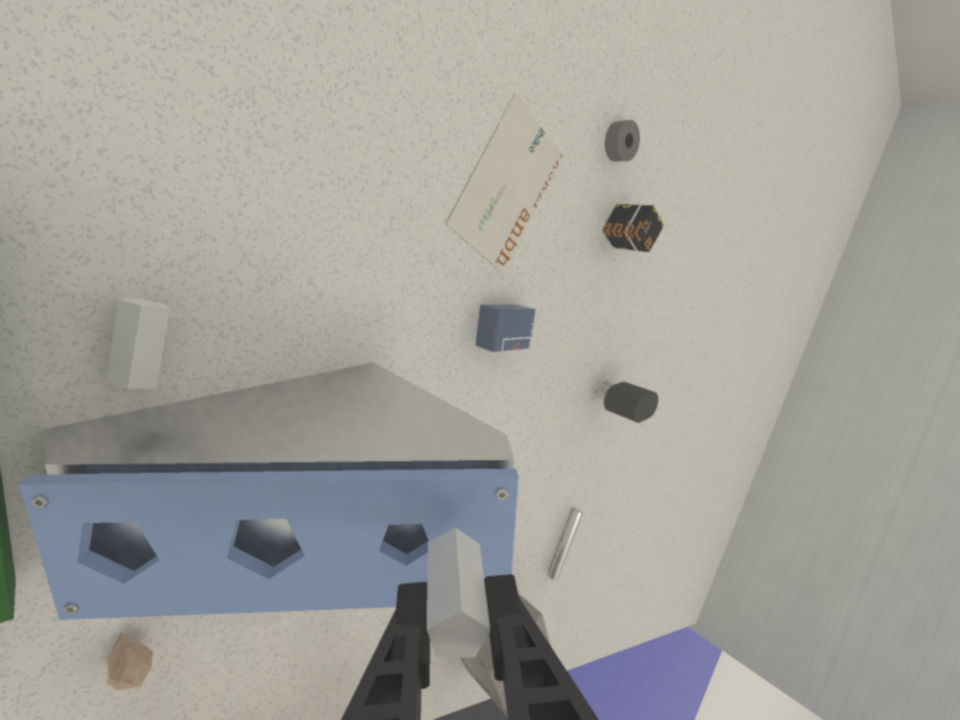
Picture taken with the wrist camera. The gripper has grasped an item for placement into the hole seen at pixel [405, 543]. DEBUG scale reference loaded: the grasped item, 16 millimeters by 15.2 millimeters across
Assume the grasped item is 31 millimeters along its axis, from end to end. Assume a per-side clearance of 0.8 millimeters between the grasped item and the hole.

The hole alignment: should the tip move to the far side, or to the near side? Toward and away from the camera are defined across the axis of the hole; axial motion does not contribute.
Far side
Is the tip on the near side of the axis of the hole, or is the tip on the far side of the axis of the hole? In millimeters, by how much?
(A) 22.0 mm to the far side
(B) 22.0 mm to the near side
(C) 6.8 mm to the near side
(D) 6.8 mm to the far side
C
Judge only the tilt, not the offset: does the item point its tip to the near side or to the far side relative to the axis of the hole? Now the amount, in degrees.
1° to the near side
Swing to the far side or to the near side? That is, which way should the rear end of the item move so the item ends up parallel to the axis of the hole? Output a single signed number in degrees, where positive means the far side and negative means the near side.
-1
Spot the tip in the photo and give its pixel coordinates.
(453, 550)
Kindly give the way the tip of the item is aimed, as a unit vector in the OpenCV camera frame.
[-0.09, -0.33, 0.94]
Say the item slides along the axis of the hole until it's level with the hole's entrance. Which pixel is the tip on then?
(451, 525)
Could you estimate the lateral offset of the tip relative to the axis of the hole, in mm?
16.7
